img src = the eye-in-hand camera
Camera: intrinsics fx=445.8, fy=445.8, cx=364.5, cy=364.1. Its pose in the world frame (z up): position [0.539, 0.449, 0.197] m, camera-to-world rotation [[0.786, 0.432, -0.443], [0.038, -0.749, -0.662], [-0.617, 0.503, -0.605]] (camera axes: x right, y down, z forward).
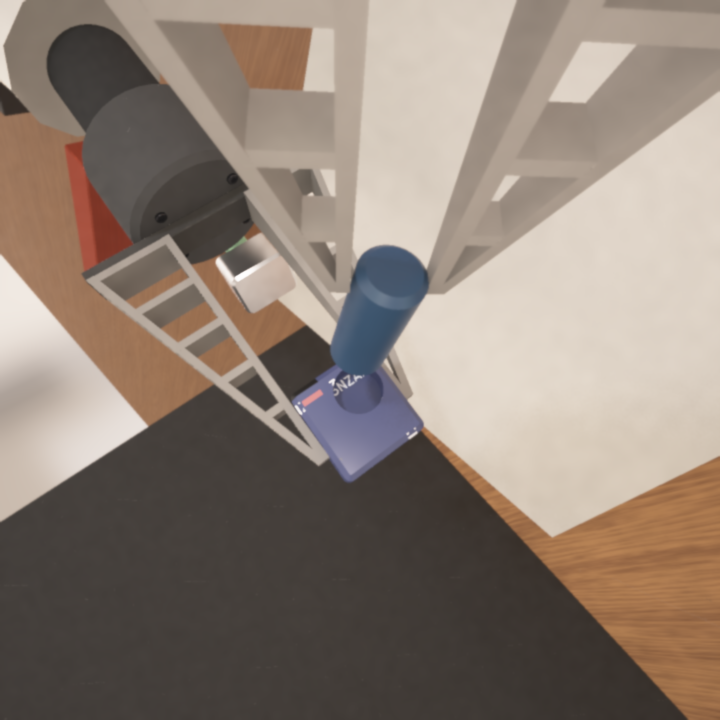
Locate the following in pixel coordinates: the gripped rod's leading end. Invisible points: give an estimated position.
(357,352)
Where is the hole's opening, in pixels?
(358,389)
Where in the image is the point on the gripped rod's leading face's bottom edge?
(357,372)
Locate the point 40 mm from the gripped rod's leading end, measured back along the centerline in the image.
(388,284)
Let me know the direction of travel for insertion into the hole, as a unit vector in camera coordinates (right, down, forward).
[-0.07, 0.29, 0.96]
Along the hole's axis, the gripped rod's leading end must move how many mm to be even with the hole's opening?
Can't tell exactly from nearly end-on: roughly 20 to 38 mm. A look from the side would help.
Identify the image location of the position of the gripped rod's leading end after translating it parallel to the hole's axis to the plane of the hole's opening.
(353,374)
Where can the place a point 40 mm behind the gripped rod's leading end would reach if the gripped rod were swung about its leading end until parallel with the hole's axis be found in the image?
(365,299)
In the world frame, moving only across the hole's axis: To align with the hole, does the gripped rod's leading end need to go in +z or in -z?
+z
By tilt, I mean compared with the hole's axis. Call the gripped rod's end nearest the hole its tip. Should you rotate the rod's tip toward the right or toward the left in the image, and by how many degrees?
Toward the right, 8.1°
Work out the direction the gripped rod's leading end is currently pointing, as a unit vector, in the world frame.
[-0.40, -0.89, -0.22]
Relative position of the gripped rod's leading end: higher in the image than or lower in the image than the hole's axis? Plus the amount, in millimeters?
Higher, 5.7 mm
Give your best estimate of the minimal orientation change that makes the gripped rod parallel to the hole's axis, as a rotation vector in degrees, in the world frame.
[9, -4, 1]
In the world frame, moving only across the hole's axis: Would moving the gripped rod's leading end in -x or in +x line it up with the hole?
+x
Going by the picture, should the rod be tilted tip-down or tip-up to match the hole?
tip-up
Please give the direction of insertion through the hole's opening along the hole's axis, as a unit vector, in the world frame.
[-0.35, -0.85, -0.39]
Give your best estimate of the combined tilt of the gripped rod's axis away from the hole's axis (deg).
10.3 deg
